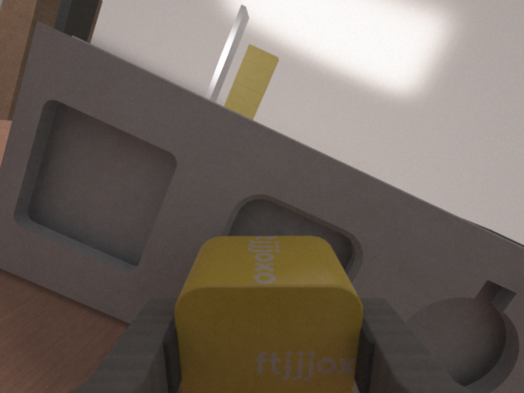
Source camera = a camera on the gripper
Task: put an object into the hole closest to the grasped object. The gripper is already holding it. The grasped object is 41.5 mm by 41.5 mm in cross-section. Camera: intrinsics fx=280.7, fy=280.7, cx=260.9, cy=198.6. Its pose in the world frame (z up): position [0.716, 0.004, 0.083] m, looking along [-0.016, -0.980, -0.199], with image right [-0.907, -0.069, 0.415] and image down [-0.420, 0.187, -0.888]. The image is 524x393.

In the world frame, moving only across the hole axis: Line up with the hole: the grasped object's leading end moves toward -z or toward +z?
+z

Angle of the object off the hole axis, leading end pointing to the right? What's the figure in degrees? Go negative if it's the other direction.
-3.0

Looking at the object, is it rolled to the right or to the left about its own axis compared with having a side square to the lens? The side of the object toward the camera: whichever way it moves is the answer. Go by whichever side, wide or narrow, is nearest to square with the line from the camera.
right

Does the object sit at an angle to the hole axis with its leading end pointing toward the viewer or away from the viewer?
toward

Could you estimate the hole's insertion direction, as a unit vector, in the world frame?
[0.03, -1.00, 0.00]

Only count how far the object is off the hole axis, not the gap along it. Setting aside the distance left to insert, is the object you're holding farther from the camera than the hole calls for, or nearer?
Farther

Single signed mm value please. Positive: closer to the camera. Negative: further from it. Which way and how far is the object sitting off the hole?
-3

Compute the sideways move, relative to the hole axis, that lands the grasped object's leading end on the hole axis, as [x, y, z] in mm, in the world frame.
[-2.7, -0.1, 4.5]

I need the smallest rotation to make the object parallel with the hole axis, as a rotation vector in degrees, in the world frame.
[3, 0, -5]

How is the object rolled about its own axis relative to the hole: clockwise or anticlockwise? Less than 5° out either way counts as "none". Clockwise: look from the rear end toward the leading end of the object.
anticlockwise

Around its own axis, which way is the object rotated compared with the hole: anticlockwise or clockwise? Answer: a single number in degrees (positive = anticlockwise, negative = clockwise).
+24.4

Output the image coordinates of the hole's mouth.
[279, 274]

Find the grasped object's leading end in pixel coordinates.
[266, 295]

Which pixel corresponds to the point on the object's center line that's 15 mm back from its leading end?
[267, 329]

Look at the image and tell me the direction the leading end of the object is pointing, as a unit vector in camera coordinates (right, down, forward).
[-0.01, -0.28, 0.96]

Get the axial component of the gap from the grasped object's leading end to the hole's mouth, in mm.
9

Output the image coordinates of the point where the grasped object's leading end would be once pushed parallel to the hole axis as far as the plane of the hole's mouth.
[266, 282]
